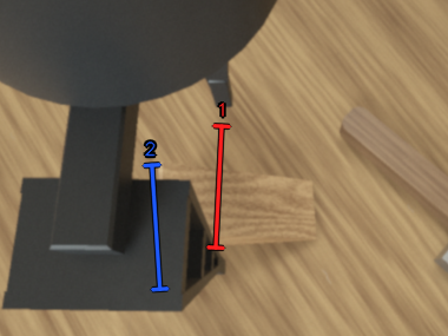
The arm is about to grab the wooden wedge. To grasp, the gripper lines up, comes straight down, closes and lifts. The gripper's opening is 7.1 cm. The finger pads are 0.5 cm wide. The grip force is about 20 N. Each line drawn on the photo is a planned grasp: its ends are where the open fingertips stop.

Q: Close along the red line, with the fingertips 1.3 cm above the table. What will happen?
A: It's held firmly, and lifts cleanly.
